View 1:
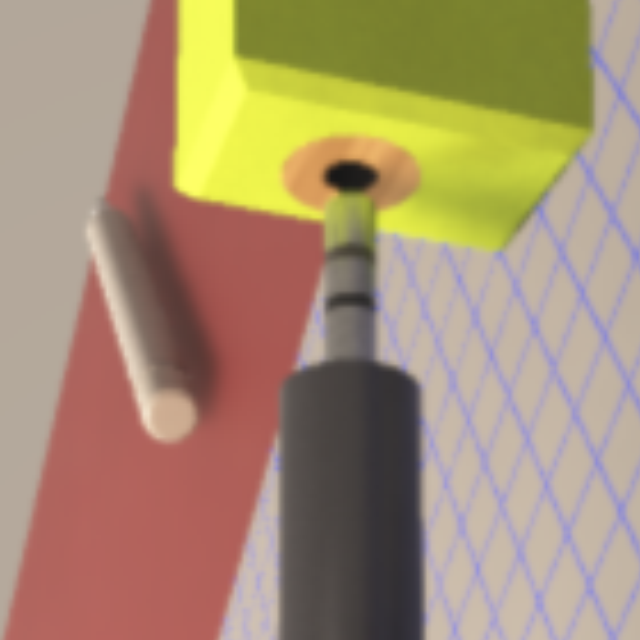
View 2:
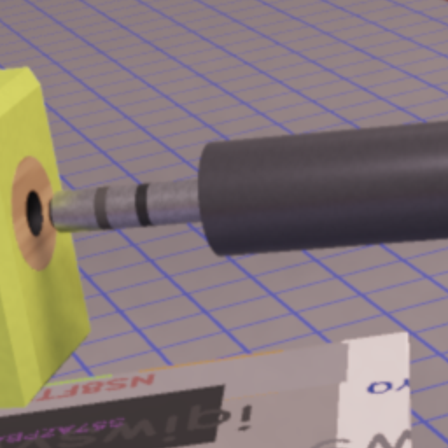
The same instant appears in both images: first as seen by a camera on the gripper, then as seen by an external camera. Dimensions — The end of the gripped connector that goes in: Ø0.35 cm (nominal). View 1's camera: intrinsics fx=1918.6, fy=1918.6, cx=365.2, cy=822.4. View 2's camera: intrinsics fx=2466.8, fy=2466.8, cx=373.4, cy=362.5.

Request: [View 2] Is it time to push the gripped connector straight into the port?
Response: Yes. It's lined up and straight, so guide it straight in.
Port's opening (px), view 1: [350, 176]
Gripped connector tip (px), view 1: [350, 201]
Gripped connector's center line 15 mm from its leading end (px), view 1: [350, 407]
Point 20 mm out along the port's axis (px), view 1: [350, 452]
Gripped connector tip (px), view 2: [53, 212]
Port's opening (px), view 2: [34, 213]
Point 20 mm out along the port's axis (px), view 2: [267, 193]
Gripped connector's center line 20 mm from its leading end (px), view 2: [288, 193]
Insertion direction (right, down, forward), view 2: [-0.96, 0.06, 0.26]
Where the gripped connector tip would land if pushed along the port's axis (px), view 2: [33, 214]
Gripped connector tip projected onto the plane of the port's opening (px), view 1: [350, 177]
